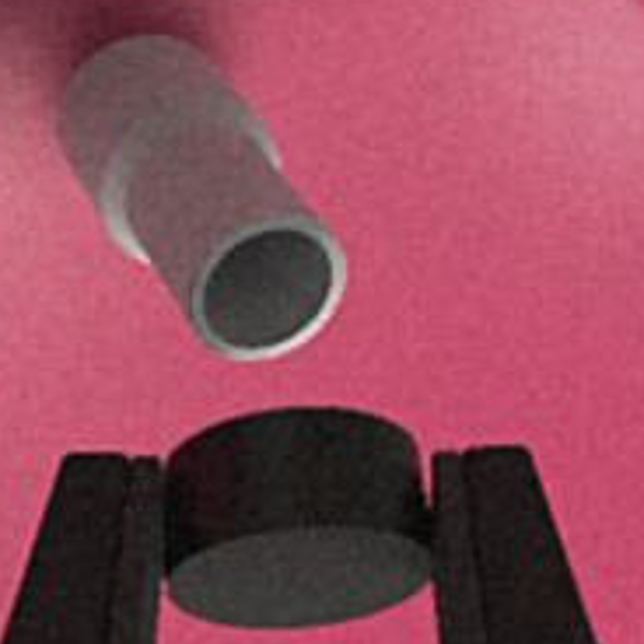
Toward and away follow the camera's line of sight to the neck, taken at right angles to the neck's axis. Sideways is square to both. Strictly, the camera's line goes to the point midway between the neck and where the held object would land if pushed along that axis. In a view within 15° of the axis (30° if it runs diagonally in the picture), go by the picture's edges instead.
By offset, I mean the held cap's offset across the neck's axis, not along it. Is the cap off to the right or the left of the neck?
It's off to the left.
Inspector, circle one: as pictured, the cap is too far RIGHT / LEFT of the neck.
Left
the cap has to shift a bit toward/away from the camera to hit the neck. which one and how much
toward, 1 mm
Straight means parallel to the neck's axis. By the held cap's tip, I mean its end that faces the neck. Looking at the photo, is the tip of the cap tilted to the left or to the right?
To the right.
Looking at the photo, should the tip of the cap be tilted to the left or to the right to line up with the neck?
To the left.
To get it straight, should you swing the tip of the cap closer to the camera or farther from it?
farther
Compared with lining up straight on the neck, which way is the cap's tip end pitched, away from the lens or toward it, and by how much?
Toward the lens, 16°
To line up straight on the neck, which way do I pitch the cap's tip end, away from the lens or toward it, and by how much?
Away from the lens, 16°
